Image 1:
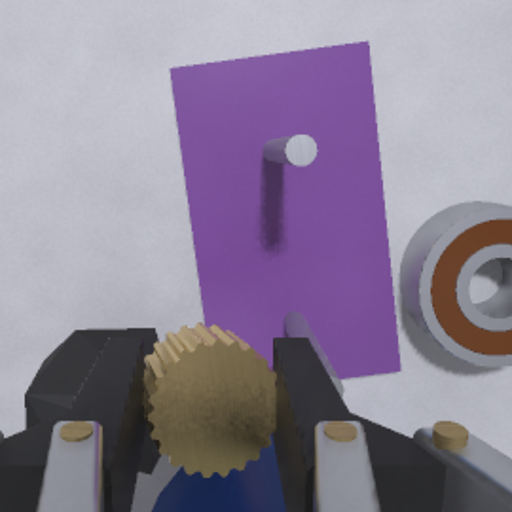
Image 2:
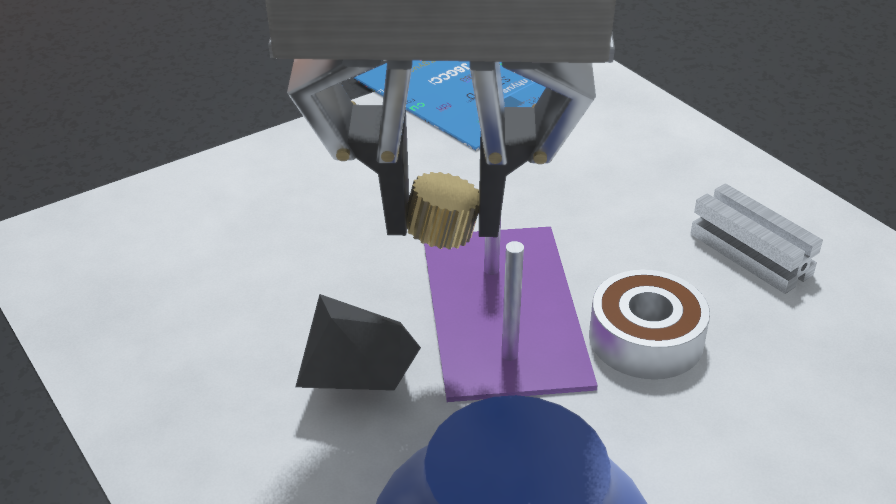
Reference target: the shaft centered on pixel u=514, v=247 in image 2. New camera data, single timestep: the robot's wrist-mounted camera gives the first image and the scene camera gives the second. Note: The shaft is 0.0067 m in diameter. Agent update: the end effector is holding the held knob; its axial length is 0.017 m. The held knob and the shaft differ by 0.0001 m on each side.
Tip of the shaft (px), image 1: (328, 390)
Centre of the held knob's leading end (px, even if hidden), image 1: (198, 383)
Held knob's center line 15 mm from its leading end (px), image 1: (215, 406)
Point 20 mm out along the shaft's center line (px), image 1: (349, 431)
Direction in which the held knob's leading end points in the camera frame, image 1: [-0.22, -0.04, 0.97]
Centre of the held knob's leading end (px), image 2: (437, 228)
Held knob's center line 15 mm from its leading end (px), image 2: (446, 194)
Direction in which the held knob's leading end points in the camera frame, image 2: [-0.23, 0.81, 0.55]
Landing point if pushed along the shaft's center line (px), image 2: (437, 239)
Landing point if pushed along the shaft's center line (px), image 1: (198, 374)
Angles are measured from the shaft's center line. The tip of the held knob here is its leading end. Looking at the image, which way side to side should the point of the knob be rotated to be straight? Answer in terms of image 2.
Right
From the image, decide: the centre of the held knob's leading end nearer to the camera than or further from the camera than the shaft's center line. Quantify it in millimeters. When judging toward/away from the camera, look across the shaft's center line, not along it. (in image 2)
Further, 4 mm
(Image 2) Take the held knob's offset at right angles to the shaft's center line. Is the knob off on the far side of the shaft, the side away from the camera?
Yes
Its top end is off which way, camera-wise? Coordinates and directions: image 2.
Away from the camera.
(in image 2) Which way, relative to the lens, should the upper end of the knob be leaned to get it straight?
Toward the lens
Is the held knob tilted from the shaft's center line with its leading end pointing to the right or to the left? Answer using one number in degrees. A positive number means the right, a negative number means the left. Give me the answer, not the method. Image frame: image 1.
-14
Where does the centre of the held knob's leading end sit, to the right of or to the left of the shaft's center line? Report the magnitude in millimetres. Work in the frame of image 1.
Left, 27 mm
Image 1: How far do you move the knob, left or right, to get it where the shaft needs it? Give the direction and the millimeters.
27 mm right
